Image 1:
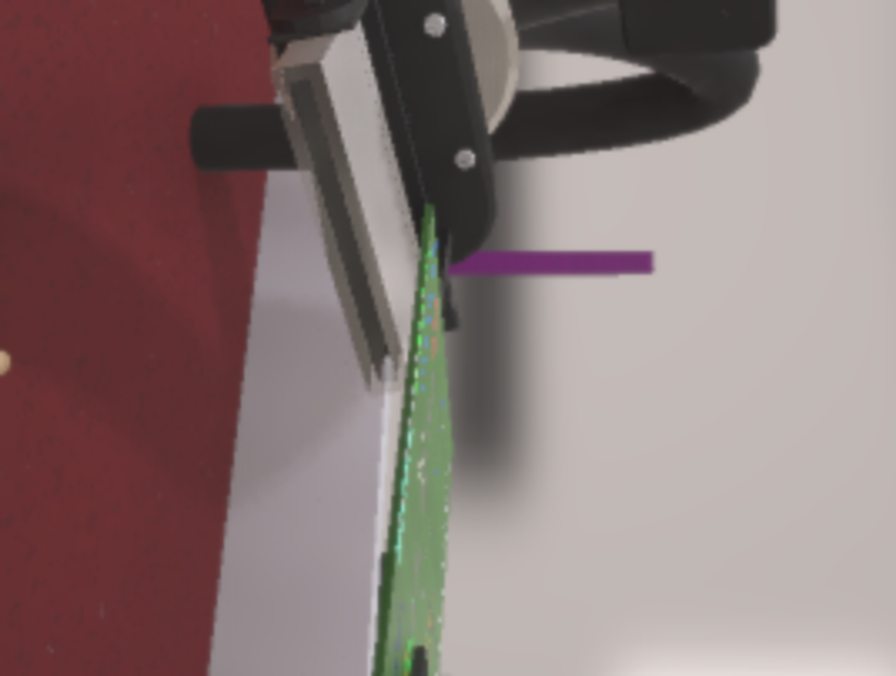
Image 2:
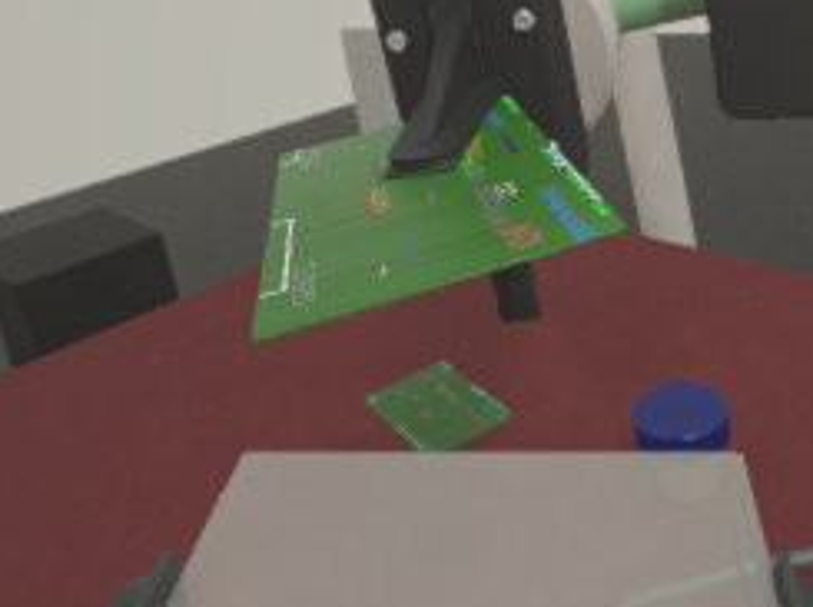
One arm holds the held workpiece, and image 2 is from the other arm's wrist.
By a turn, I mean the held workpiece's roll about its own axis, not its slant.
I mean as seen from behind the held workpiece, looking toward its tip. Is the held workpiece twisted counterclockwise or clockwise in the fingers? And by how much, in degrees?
0°
